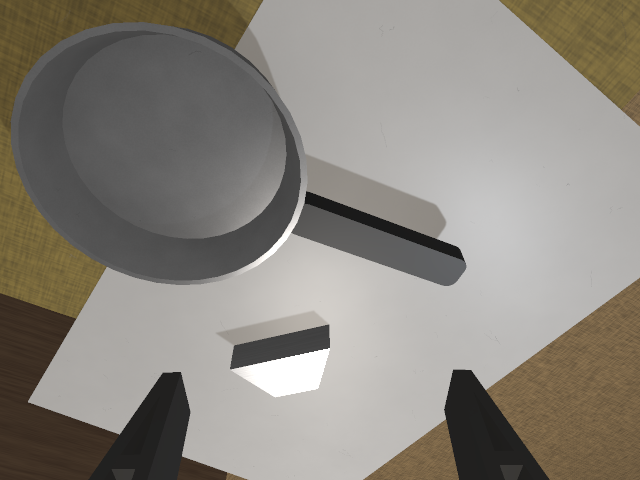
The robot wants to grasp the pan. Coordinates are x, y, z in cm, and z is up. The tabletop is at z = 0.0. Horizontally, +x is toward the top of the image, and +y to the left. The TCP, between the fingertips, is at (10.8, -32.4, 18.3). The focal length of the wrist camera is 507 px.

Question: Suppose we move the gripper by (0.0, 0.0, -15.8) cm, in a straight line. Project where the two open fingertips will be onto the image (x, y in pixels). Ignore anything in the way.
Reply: (247, 146) and (383, 145)

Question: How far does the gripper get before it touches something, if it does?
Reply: All the way
